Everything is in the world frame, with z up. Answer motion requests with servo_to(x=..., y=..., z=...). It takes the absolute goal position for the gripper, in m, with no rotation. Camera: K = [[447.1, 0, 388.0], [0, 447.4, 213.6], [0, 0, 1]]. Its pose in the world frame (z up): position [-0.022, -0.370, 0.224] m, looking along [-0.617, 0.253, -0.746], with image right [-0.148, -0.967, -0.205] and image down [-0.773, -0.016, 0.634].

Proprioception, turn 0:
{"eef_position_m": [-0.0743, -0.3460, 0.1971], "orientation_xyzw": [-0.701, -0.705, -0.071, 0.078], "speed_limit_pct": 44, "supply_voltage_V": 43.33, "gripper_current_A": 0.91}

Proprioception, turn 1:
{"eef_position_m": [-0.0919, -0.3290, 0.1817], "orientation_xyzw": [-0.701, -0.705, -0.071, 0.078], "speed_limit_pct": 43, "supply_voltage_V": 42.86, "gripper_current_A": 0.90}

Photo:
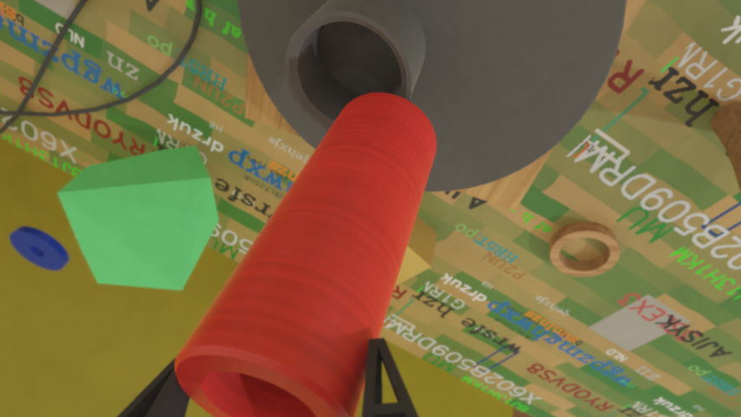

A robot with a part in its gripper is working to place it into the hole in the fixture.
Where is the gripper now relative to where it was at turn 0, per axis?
[-0.0176, 0.0170, -0.0154]
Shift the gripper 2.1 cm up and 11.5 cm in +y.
servo_to(x=-0.0919, y=-0.2140, z=0.2027)
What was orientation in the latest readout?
[-0.701, -0.705, -0.071, 0.078]
